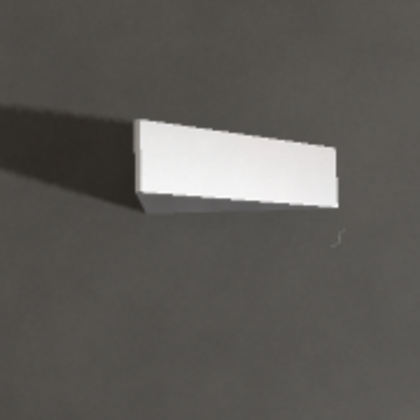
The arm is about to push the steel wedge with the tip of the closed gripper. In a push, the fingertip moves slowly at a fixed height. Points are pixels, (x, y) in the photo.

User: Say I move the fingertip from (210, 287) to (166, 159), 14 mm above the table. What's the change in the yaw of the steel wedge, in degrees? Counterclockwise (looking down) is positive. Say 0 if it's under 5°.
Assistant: -32
